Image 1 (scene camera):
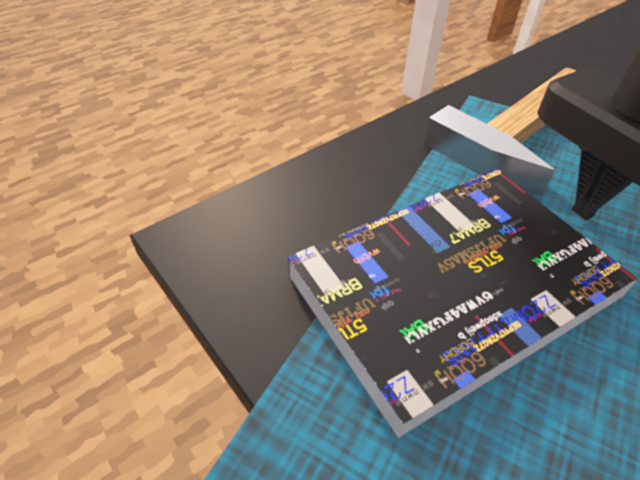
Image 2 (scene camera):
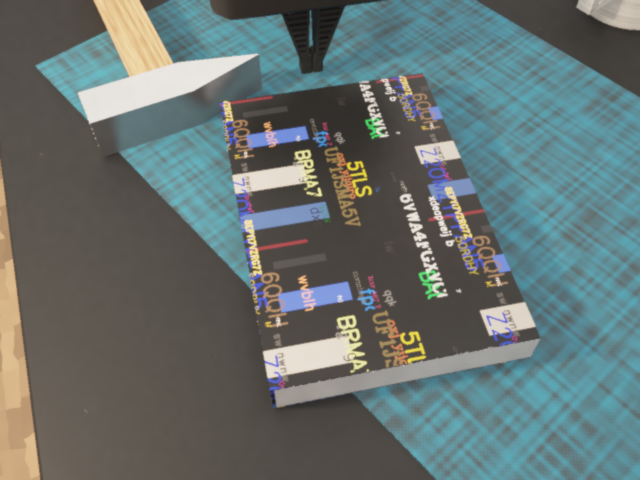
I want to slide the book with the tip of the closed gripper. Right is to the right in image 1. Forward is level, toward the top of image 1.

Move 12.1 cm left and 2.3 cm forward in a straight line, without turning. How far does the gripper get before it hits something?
About 4.2 cm
